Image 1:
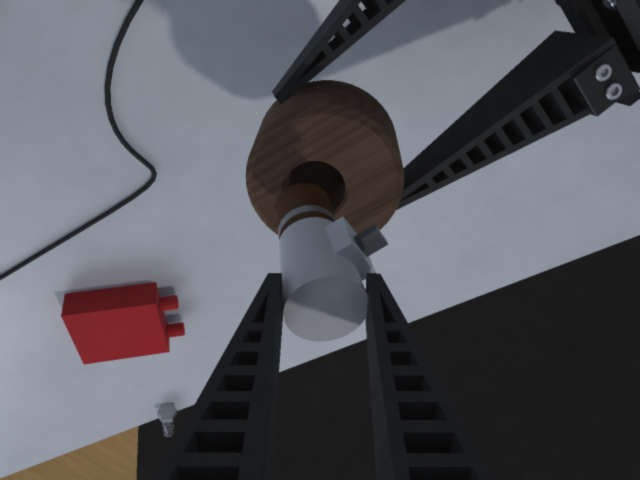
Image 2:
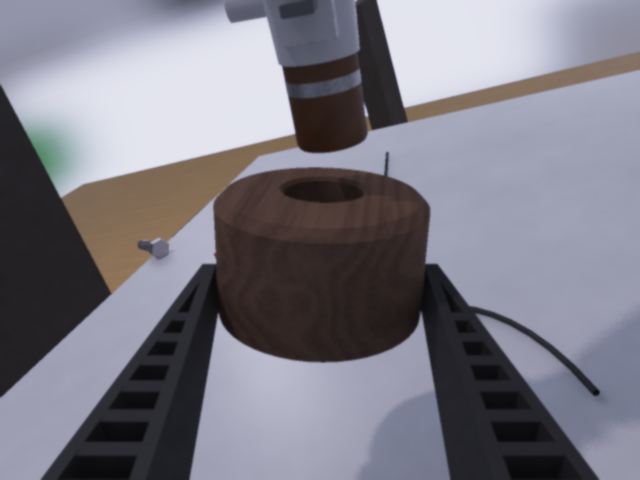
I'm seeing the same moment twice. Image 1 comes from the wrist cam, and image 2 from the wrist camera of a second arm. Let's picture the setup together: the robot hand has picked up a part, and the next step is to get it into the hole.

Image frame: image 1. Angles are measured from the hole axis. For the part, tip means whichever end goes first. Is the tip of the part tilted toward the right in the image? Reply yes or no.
no

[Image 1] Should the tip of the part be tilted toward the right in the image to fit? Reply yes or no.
yes

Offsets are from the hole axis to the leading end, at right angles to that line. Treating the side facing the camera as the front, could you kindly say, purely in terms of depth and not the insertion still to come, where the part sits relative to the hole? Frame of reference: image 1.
Behind it

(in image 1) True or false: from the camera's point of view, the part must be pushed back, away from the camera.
False

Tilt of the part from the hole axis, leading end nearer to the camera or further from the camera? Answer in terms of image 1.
nearer

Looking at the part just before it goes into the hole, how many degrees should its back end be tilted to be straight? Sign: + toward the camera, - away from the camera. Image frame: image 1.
+4°

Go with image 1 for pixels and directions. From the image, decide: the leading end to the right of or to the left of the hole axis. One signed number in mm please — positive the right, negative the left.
-3

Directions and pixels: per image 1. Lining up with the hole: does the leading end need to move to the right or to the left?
right
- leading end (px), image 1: [302, 206]
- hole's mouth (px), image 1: [315, 190]
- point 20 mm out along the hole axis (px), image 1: [312, 219]
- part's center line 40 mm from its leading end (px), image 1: [321, 290]
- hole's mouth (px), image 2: [323, 188]
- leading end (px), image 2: [333, 141]
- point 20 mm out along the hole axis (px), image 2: [325, 106]
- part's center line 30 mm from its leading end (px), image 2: [311, 11]
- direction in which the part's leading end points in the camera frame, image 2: [0.17, 0.88, 0.45]
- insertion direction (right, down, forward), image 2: [-0.02, 0.93, 0.38]
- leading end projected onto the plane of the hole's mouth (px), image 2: [331, 185]
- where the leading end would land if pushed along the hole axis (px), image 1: [304, 190]
